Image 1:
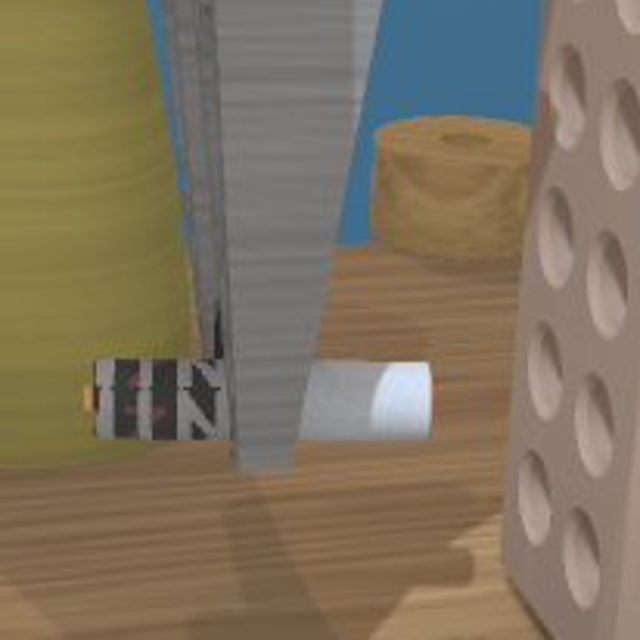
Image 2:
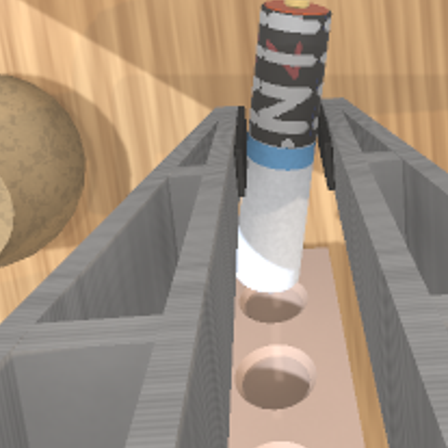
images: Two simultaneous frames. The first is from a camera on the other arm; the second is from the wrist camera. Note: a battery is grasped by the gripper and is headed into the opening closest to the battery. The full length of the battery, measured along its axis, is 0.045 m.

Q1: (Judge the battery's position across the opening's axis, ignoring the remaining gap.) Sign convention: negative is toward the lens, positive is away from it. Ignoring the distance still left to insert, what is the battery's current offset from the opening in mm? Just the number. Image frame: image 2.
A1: 3.3
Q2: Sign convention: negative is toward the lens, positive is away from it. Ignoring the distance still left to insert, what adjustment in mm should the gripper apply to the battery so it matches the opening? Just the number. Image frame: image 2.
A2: -3.3
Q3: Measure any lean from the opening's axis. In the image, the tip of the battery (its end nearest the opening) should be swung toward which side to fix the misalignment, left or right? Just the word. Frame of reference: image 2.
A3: right
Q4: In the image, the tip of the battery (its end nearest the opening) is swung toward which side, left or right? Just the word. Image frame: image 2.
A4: left
